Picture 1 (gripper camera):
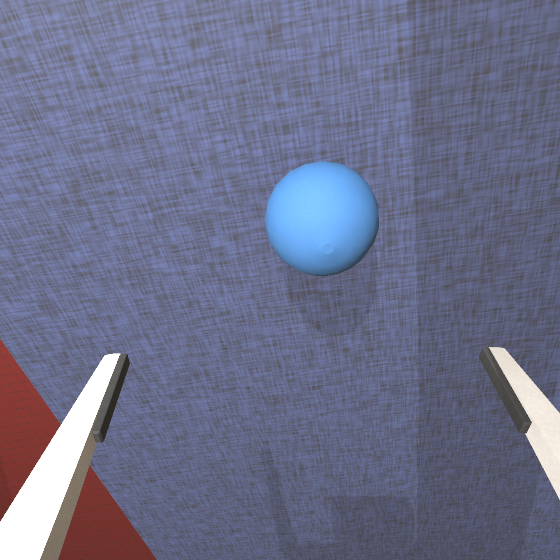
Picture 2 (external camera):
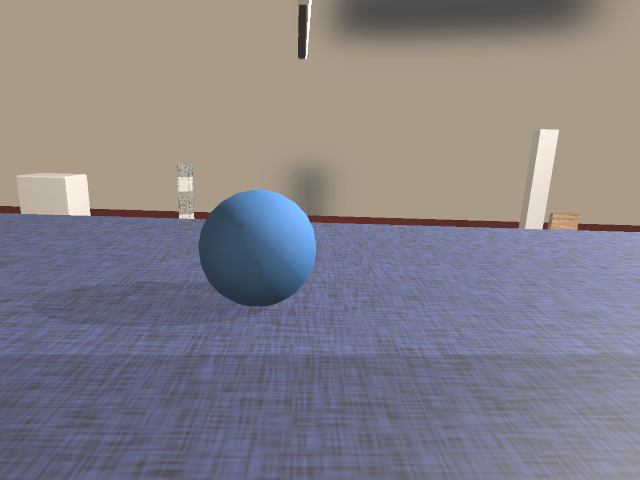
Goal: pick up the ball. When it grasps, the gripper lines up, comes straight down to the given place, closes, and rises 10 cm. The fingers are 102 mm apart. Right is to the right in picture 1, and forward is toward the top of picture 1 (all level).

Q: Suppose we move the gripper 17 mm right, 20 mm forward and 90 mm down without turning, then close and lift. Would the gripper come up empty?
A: Yes

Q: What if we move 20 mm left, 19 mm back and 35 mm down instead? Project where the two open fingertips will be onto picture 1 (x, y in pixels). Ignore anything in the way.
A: [106, 328] and [378, 324]

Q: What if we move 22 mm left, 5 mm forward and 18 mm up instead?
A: [17, 396] and [427, 388]

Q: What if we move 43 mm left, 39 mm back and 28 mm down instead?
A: [53, 381] and [317, 376]
